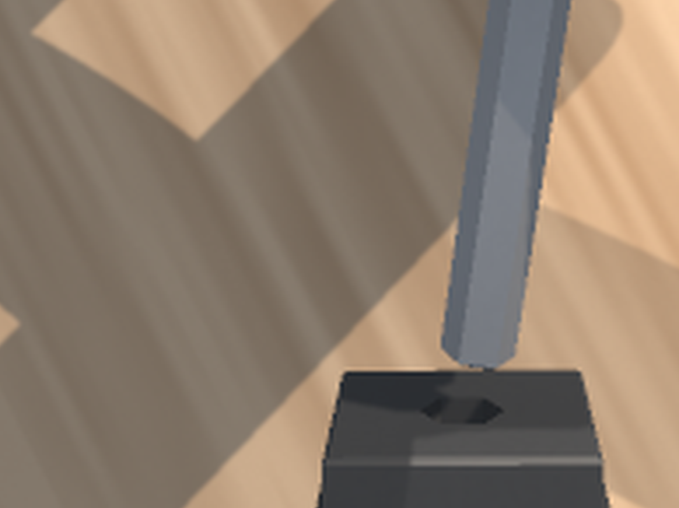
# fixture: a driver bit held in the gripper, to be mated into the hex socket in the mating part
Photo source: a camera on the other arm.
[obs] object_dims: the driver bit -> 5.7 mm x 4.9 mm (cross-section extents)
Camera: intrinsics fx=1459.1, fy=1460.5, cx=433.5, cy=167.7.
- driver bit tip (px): (477, 355)
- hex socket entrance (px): (462, 410)
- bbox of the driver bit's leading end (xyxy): [441, 340, 512, 371]
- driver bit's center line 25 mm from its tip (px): (525, 32)
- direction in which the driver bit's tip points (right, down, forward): [-0.13, 0.95, 0.30]
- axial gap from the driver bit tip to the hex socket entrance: 4 mm
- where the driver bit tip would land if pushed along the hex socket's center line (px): (477, 411)
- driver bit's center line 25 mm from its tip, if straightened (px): (475, 24)
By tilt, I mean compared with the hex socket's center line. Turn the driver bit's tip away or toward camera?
toward
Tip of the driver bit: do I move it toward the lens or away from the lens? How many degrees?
Toward the lens, 5.8°
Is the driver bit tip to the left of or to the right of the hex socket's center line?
right
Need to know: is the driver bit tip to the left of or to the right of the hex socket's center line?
right
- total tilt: 9.9°
